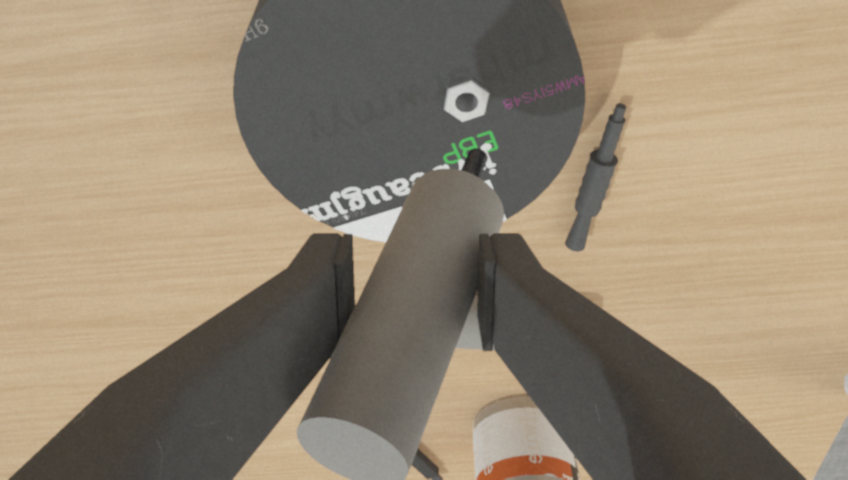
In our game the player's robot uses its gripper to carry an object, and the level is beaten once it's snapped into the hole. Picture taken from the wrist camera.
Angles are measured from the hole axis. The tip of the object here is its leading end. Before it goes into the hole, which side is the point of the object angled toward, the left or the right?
It's angled toward the right.

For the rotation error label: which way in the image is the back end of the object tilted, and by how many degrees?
Left, 17.6°
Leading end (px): (478, 156)
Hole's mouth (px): (466, 102)
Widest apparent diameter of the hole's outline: 24 px
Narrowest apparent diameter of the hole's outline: 20 px
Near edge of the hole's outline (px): (465, 92)
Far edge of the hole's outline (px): (467, 112)
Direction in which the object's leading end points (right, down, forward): [0.30, -0.67, 0.68]
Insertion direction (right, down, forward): [0.00, -0.69, 0.73]
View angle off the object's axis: 39.1°
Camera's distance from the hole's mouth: 22.0 cm

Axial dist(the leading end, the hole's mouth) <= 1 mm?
No
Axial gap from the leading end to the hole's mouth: 27.3 mm
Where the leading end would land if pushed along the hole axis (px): (473, 103)
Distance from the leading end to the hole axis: 2.1 mm
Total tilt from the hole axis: 17.6°
